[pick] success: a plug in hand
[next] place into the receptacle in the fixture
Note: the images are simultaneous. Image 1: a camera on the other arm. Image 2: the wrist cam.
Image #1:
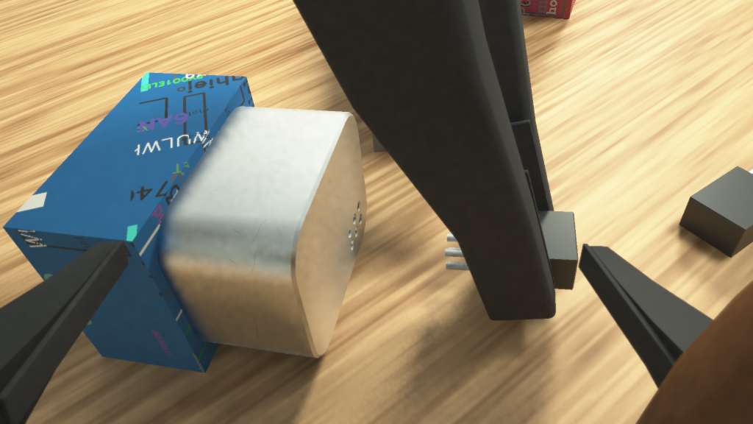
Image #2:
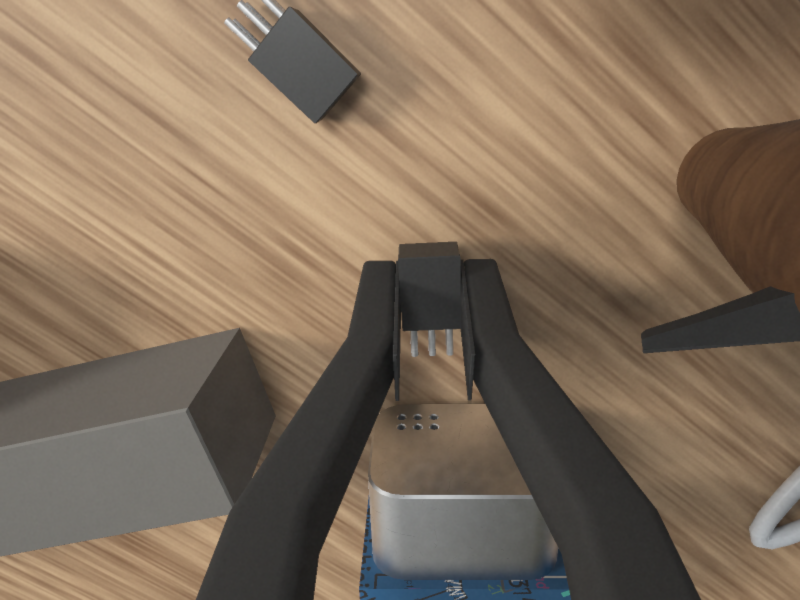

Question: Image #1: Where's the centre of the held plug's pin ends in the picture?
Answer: (447, 244)

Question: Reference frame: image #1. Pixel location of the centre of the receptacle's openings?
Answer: (355, 225)

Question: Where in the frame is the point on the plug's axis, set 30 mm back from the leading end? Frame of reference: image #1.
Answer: (567, 250)

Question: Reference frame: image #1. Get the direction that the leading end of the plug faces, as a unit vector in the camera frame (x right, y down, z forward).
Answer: [-0.98, -0.04, 0.21]

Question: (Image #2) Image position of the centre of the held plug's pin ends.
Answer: (432, 349)

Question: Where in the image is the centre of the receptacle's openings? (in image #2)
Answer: (417, 421)

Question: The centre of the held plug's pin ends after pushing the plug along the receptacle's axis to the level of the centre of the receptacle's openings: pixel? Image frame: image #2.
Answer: (432, 423)

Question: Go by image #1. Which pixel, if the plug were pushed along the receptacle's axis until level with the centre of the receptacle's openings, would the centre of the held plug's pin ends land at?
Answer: (351, 234)

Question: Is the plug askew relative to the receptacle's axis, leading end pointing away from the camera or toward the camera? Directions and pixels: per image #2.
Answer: Away

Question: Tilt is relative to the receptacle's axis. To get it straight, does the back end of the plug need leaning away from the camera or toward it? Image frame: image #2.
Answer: Away from the camera

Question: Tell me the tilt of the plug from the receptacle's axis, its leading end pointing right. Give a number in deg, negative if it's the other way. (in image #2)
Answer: 2

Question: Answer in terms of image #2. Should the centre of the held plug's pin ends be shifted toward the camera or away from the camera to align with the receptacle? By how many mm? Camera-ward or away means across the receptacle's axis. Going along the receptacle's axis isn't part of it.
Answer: Away, 1 mm

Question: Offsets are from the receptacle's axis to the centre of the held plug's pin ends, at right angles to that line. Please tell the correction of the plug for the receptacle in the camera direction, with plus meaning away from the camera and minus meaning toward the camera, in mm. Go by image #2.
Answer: +1 mm

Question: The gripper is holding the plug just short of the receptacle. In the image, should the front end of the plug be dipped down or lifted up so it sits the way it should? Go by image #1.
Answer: up

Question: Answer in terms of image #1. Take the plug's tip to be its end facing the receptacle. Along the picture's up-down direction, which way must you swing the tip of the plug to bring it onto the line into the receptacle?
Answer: Upward
